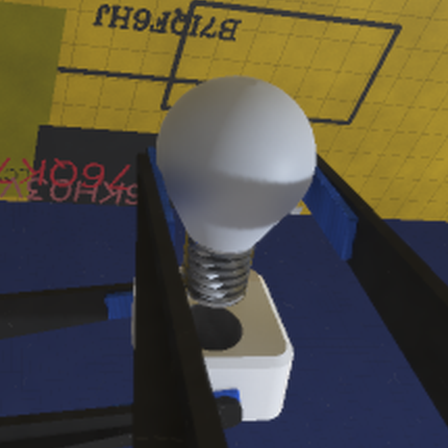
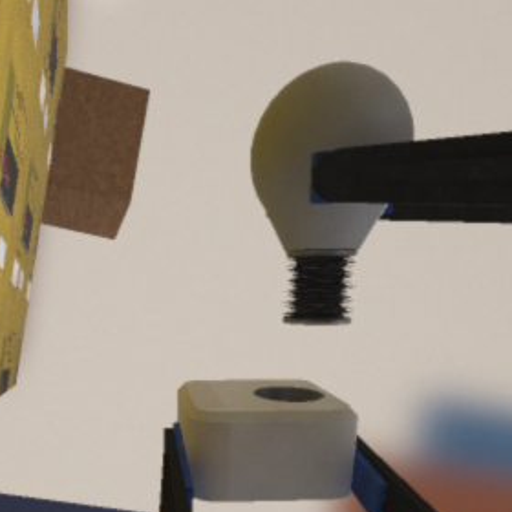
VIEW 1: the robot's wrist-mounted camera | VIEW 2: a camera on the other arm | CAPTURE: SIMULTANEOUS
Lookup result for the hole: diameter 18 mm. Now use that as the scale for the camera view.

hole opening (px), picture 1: [209, 326]
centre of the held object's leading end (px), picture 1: [212, 286]
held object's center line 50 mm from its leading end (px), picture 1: [241, 104]
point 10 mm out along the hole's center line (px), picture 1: [213, 297]
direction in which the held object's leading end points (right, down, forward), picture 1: [-0.05, 0.90, 0.43]
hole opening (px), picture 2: [288, 393]
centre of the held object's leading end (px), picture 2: [316, 323]
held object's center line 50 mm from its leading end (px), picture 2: [332, 94]
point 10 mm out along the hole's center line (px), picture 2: [290, 355]
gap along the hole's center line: 18.3 mm
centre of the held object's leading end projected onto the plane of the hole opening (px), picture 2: [310, 395]
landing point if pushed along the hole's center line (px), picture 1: [205, 340]
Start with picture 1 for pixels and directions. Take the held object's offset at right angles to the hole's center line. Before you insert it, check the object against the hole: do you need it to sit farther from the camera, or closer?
Farther
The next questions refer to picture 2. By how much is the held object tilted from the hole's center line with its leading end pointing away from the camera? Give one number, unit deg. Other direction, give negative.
-1
